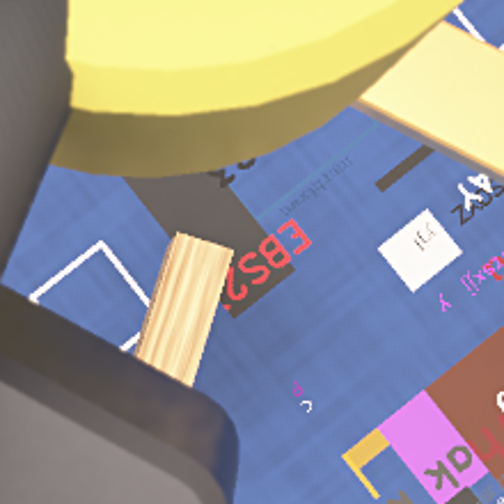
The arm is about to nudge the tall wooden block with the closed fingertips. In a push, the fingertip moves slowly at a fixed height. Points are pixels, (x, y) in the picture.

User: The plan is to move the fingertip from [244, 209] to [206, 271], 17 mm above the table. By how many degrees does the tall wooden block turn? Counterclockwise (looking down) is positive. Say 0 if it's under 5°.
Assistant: 0
